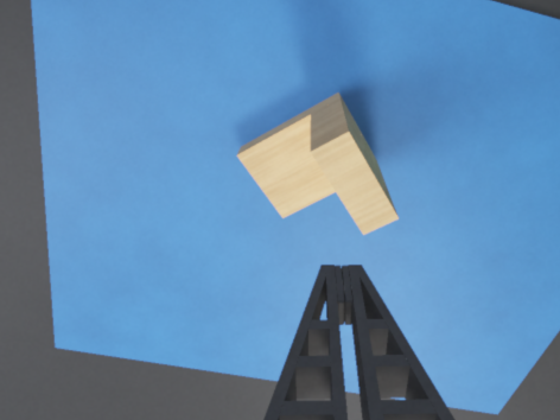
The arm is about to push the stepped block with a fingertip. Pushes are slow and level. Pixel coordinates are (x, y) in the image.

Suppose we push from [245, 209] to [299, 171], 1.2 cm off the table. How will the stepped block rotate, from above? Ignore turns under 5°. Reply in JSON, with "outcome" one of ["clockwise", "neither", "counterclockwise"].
{"outcome": "neither"}
